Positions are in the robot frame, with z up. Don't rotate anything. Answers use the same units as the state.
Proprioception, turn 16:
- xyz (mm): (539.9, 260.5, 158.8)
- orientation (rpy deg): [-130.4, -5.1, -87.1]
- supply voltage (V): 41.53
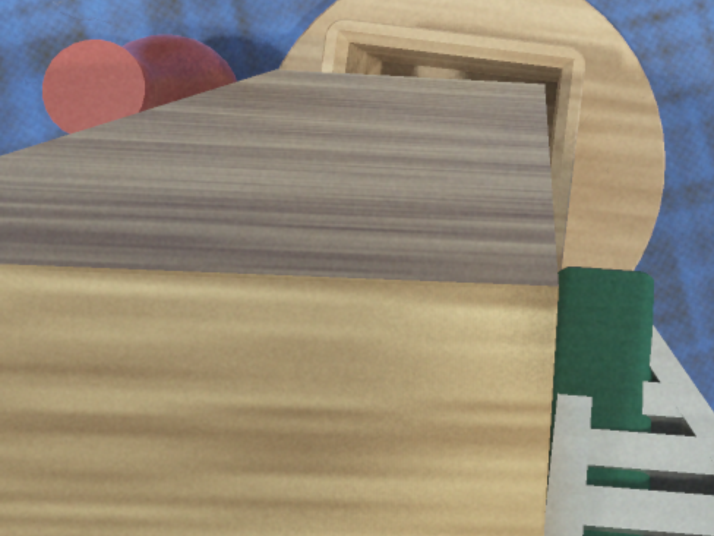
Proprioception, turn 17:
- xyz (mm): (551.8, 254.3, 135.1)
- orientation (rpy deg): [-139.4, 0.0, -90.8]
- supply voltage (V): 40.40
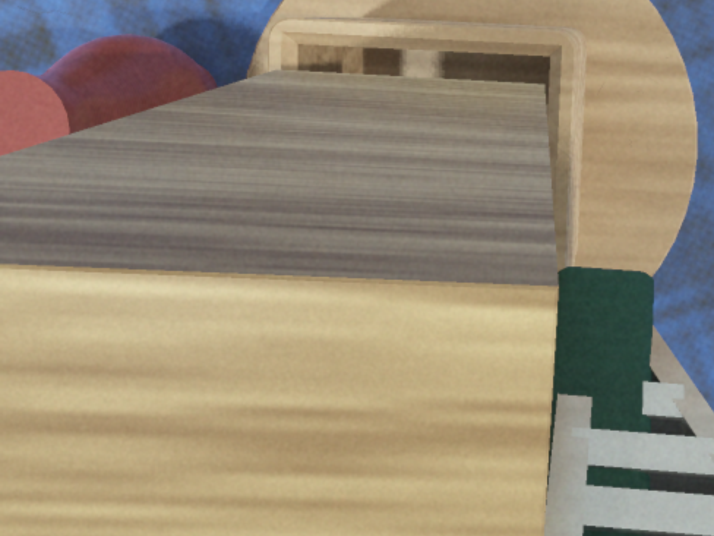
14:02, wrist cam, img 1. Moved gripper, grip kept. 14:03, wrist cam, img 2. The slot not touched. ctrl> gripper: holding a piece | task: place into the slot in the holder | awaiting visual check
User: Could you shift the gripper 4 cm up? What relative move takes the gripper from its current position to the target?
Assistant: (0.0, 0.0, 40.0)
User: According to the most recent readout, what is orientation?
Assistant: [-139.4, 0.0, -90.8]
